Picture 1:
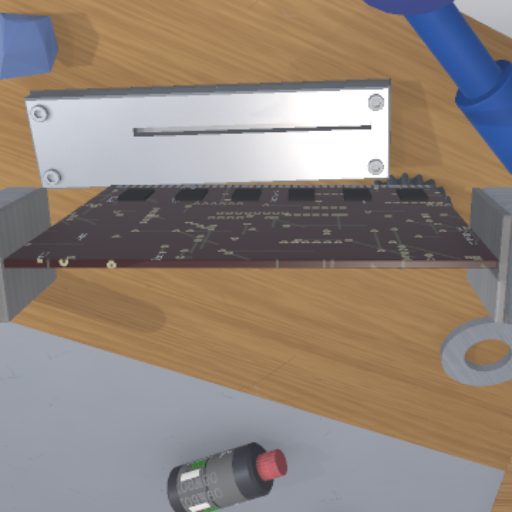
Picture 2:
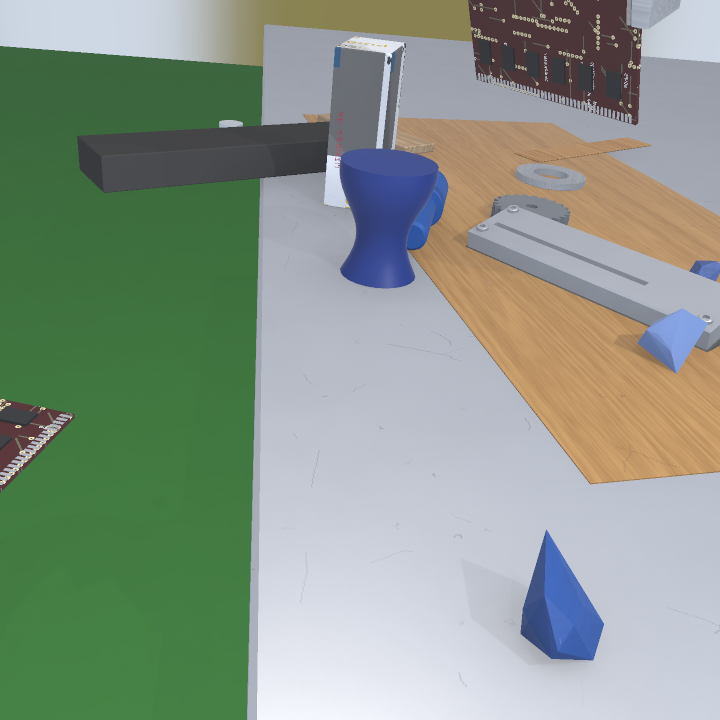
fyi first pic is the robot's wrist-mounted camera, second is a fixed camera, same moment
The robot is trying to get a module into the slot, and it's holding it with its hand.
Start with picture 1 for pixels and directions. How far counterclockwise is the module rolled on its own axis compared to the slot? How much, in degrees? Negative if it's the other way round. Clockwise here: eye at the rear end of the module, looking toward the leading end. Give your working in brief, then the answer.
Across its leading end, its midline runs from (120, 187) to (425, 187)
Matched to the slot, that would run from (120, 192) to (425, 182)
So it's rolled about 2° clockwise
So: -2
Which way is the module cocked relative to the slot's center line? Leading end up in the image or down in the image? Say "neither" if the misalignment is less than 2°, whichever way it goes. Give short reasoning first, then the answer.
Leading end at (272, 187)
50 mm back along its center line: (258, 235)
If it were straight, that would be at (259, 267)
The difference has a component of 30.7 px up in the image
At about 4.37 px/mm, that's 30.7 / 4.37 = 7.0 mm
Its rear end leans asin(7.0 / 50) = 8° that way, so its leading end points down in the image
So: down
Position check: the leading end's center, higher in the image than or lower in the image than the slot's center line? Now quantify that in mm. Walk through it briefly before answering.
Leading end at (272, 187), slot at (252, 128)
Gap along the axis ≈ 75.0 mm
Pushed straight in, it lands at (283, 120)
Its miss has a component of 7.9 px up in the image
Scale that way ≈ 2.61 px/mm
Offset = 7.9 / 2.61 = 3.0 mm
So: higher, 3.0 mm
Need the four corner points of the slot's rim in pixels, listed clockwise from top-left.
(134, 128), (370, 120), (370, 129), (135, 136)
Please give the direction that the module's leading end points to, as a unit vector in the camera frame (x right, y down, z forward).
[0.00, -0.28, 0.96]
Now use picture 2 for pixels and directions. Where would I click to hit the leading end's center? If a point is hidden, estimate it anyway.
(551, 100)
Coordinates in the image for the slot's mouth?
(565, 251)
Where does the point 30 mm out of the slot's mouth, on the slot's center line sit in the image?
(570, 196)
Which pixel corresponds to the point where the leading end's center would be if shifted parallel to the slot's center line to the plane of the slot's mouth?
(543, 246)
